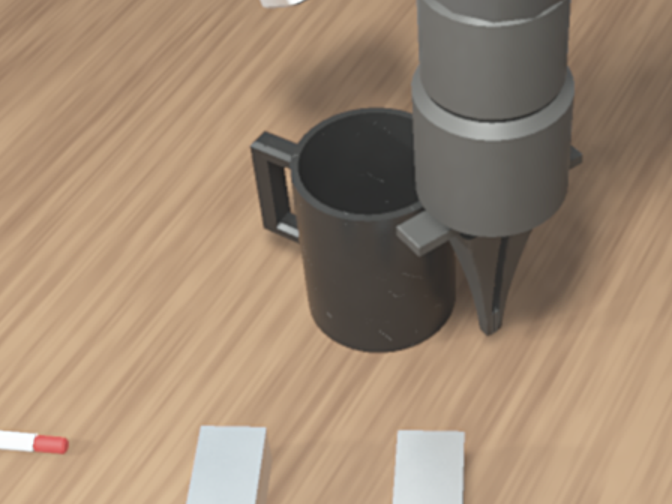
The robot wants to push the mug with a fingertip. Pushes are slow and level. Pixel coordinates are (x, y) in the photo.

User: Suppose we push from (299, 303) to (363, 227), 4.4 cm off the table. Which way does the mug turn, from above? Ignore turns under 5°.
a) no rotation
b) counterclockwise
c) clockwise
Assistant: a
